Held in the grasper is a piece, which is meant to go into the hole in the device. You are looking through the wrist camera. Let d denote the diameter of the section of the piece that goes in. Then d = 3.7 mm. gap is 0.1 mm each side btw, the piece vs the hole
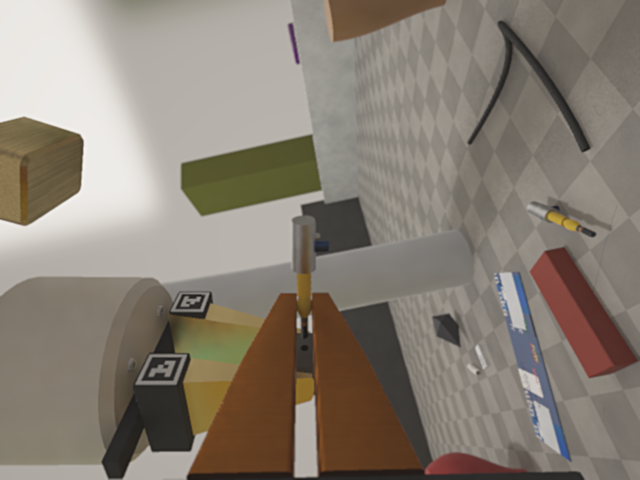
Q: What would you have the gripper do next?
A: It's lined up and straight, so slide it straight in.

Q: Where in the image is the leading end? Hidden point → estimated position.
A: [304, 336]

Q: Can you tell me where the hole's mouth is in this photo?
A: [304, 348]

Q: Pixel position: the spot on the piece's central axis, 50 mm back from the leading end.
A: [303, 237]

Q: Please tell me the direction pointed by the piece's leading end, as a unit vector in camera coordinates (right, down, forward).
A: [0.00, 0.88, 0.47]

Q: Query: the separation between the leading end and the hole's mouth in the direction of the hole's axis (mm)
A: 7 mm

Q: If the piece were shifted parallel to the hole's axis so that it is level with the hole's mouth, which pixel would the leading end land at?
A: [304, 348]

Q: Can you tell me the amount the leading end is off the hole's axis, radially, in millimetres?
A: 0 mm
